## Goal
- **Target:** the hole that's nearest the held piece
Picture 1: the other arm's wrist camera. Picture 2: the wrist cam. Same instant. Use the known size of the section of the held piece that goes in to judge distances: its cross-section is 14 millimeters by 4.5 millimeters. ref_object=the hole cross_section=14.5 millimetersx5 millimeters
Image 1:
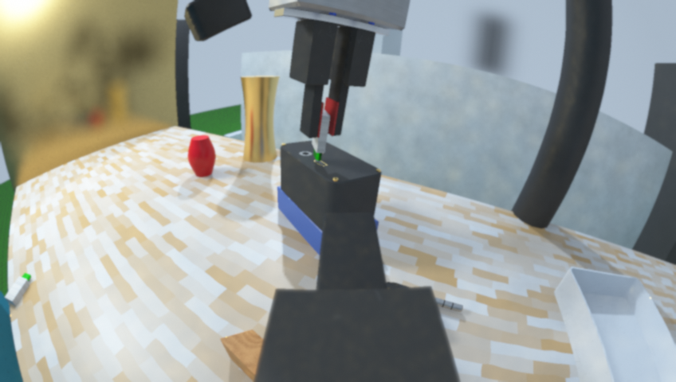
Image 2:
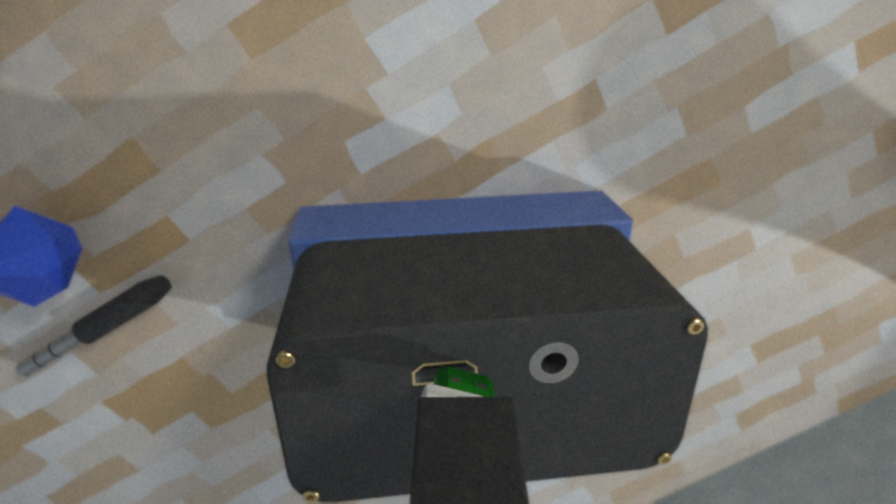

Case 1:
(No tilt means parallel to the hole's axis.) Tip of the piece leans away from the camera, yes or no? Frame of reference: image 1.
Yes
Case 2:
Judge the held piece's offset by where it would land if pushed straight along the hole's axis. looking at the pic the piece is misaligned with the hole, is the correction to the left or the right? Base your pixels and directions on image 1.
to the right
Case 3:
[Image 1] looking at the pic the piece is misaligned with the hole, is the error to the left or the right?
to the left
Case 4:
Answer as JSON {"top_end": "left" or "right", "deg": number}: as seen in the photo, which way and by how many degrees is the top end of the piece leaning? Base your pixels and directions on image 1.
{"top_end": "right", "deg": 4}
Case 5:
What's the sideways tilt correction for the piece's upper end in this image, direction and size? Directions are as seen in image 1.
Left, 4°
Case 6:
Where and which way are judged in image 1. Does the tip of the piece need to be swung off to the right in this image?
Yes.
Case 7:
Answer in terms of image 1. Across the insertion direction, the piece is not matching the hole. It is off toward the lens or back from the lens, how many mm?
Back from the lens, 3.3 mm.
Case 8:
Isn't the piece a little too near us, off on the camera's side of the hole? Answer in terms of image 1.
No
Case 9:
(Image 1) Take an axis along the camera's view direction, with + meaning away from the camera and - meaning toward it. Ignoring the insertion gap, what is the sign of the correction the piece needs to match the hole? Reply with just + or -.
-
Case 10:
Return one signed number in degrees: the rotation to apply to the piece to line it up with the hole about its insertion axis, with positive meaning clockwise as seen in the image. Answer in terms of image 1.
-17
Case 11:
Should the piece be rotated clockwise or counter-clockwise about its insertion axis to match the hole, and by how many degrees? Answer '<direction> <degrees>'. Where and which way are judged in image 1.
counter-clockwise 17
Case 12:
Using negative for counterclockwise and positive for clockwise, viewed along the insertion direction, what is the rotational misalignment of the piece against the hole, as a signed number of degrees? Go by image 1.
+17°
